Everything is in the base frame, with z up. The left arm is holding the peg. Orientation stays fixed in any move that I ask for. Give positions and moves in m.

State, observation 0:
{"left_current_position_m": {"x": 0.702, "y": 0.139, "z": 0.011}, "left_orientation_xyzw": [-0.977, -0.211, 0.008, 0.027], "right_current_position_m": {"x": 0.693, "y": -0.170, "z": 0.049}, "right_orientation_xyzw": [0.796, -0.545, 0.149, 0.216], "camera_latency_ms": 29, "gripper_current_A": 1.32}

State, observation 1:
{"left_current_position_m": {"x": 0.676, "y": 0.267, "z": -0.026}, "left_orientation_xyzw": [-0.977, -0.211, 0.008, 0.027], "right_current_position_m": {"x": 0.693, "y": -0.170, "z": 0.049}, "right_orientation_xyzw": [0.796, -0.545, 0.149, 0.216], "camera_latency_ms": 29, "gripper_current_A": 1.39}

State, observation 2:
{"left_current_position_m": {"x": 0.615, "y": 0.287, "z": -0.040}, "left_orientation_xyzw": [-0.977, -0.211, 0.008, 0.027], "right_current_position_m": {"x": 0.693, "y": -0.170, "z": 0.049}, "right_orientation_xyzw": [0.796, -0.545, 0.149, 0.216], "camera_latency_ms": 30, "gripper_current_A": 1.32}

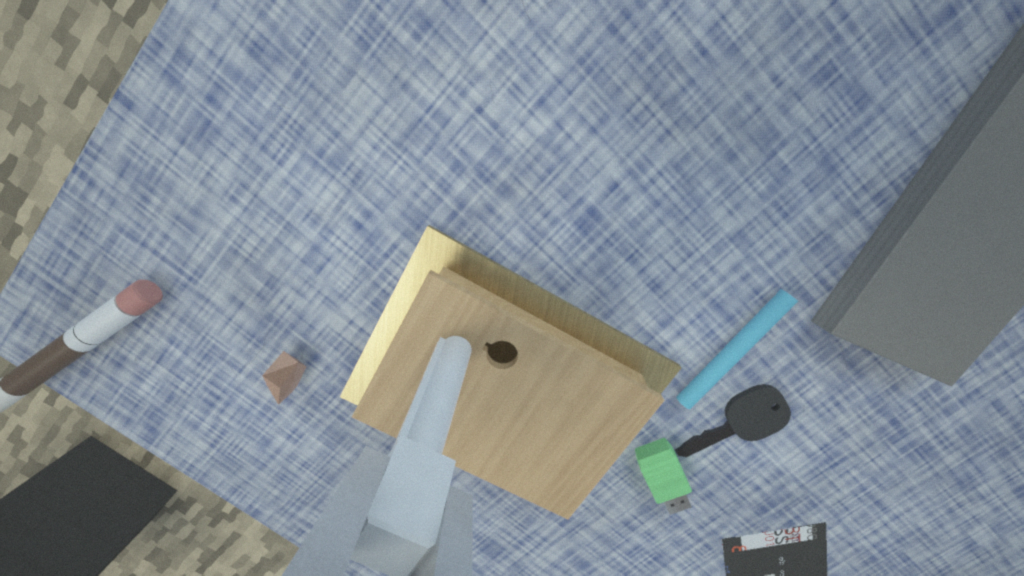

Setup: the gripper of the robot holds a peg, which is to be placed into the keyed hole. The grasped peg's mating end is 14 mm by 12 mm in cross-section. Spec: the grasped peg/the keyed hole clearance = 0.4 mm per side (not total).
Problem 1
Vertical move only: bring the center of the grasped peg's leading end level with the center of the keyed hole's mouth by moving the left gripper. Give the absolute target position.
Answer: {"x": 0.615, "y": 0.287, "z": -0.041}
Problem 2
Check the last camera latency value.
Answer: 30 ms
